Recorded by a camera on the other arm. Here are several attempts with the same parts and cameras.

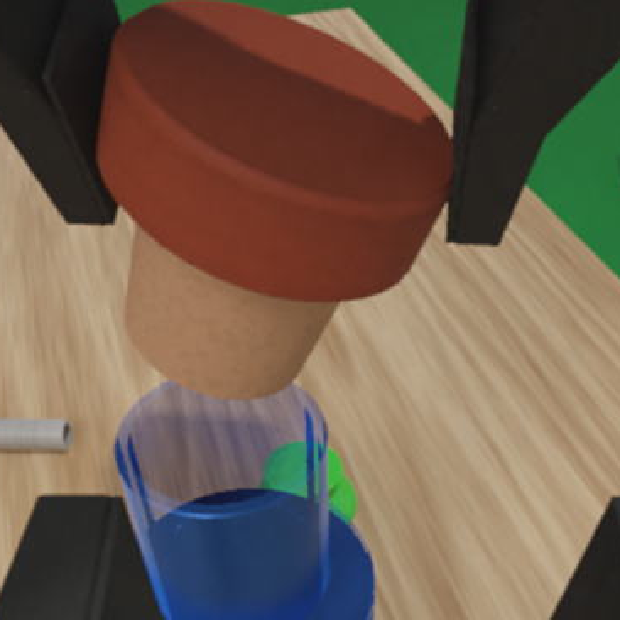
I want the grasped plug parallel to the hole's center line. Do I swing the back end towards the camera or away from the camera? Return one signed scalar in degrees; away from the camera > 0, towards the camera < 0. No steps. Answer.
7

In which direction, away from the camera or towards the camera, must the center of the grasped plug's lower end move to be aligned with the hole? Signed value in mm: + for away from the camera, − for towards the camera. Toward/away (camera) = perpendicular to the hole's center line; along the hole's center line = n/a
-3.4

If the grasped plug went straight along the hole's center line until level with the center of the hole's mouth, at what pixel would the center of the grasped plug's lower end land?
x=229, y=418

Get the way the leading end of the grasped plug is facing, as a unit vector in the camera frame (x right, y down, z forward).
[-0.34, 0.60, 0.72]

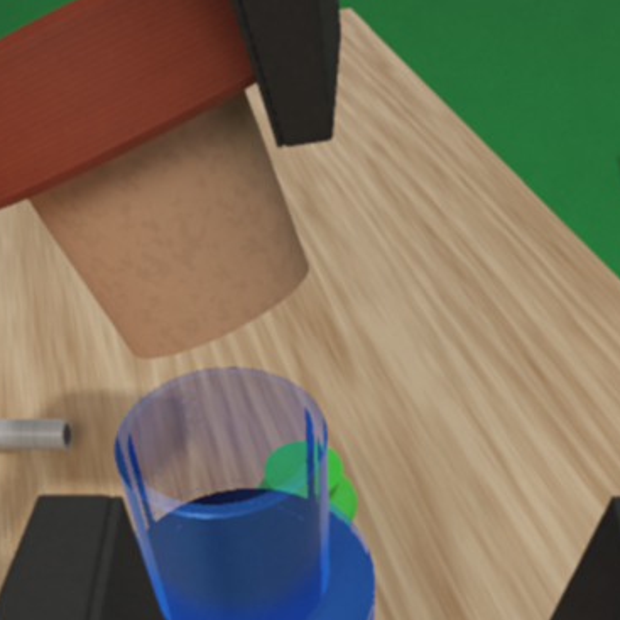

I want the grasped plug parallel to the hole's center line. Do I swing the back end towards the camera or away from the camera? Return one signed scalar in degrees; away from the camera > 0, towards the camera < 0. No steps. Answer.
-20

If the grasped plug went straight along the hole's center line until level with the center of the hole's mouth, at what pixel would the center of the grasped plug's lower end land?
x=235, y=433

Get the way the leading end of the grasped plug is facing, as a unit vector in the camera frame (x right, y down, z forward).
[0.39, 0.79, 0.47]

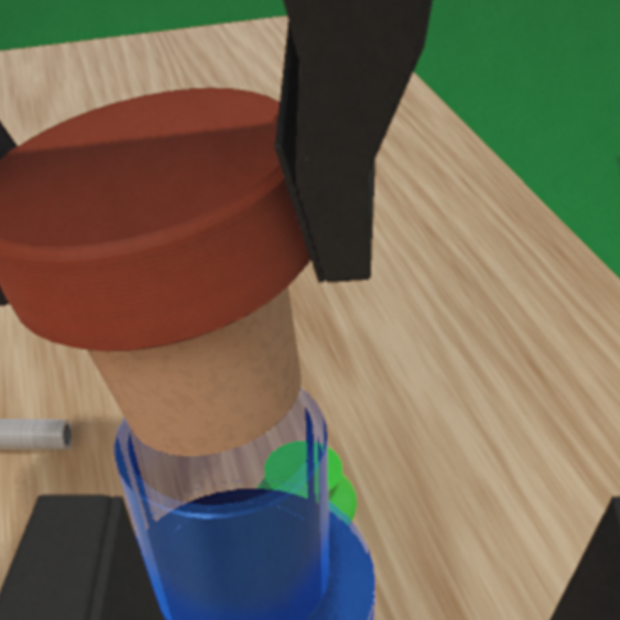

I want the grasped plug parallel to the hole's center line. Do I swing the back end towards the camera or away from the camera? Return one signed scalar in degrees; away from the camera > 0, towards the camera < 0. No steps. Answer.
-3

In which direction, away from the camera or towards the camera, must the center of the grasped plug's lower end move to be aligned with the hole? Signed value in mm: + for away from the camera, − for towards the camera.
0.0

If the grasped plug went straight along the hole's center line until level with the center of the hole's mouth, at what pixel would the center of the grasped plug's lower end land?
x=220, y=434

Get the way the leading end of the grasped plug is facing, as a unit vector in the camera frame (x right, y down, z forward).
[0.16, 0.68, 0.71]

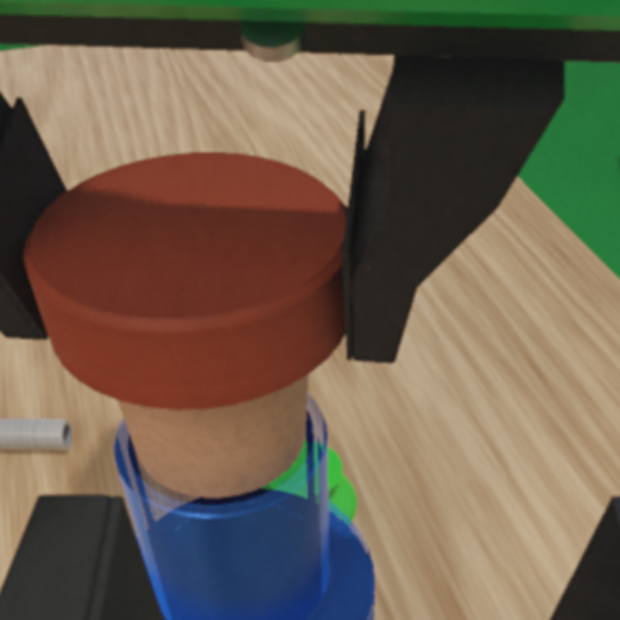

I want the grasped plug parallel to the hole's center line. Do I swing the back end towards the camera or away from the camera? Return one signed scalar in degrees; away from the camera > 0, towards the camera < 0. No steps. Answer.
0

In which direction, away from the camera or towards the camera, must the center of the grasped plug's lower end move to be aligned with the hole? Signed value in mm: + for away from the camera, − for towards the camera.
0.0

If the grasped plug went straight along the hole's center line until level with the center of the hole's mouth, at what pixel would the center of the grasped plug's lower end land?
x=221, y=434

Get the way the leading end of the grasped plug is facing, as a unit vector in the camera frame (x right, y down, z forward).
[0.02, 0.68, 0.74]

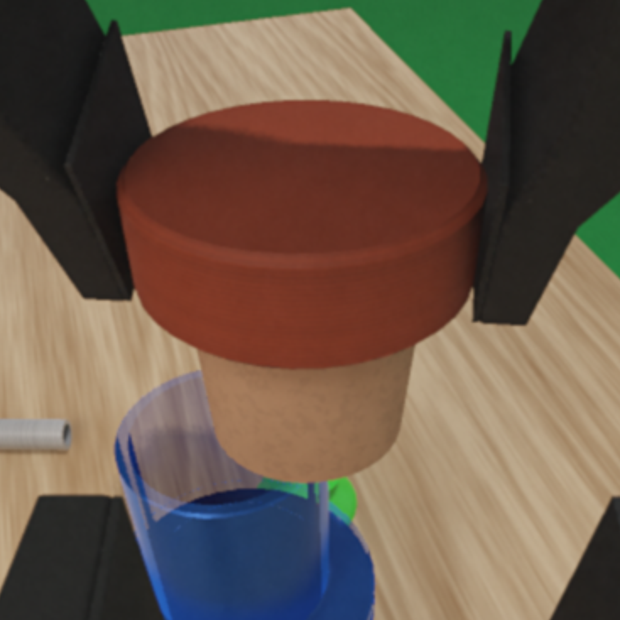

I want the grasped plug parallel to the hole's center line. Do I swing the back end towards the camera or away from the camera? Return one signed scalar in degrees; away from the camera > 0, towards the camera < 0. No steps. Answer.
-3

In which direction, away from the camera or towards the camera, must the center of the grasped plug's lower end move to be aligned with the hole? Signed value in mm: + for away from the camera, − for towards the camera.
8.8

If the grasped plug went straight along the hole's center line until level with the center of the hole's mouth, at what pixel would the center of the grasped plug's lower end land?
x=309, y=465

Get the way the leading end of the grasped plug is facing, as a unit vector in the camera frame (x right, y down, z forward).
[0.01, 0.71, 0.70]

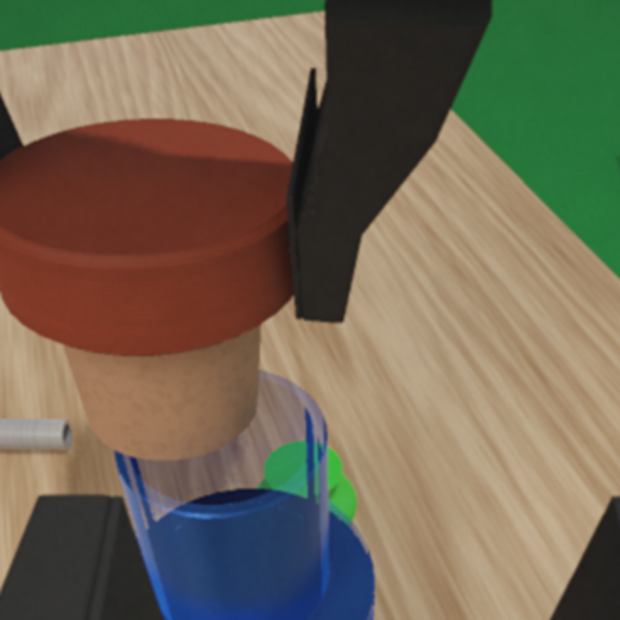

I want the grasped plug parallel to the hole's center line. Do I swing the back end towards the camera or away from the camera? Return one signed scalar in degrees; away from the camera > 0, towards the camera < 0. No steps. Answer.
-2

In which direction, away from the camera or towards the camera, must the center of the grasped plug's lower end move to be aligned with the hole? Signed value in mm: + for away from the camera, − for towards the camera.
-5.3

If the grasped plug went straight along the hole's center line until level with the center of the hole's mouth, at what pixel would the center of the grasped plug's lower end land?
x=176, y=419

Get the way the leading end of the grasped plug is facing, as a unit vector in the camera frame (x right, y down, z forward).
[-0.02, 0.71, 0.70]

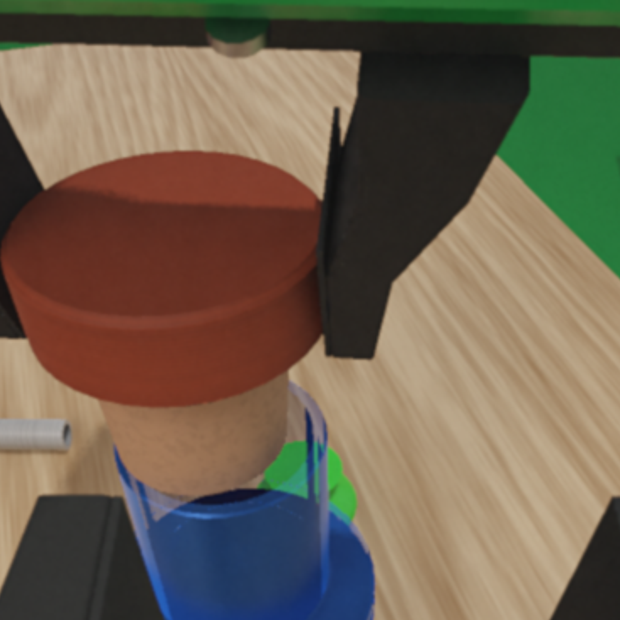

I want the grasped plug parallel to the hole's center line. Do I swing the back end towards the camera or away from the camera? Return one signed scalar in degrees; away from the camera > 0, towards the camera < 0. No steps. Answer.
0

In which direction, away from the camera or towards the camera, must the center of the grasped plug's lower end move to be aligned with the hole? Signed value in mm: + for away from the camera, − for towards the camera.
-0.9

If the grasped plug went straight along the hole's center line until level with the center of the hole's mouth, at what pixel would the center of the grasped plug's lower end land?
x=203, y=433

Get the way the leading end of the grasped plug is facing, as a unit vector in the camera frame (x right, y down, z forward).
[0.02, 0.68, 0.74]

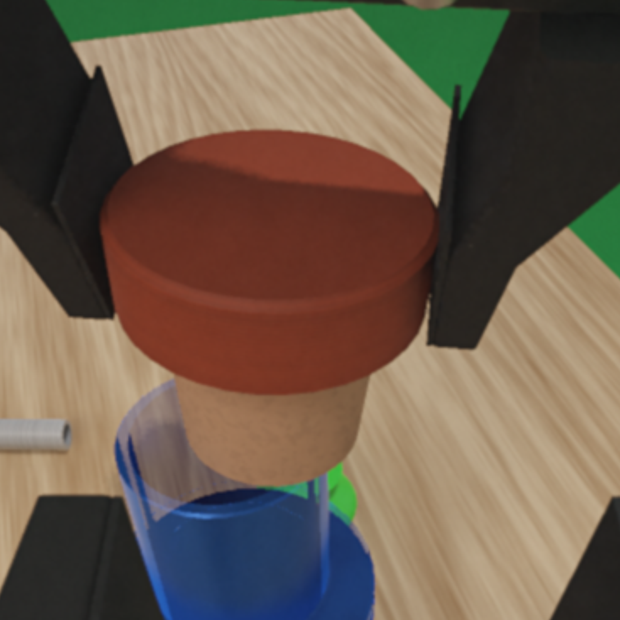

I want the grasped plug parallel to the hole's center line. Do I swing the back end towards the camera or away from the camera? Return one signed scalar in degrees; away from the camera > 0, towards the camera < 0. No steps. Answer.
1

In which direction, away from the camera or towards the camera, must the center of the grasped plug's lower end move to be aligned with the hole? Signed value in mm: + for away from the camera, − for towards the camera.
2.0

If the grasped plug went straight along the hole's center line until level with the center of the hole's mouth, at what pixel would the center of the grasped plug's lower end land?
x=274, y=437

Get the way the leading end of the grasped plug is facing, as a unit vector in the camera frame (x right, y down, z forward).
[-0.04, 0.67, 0.74]
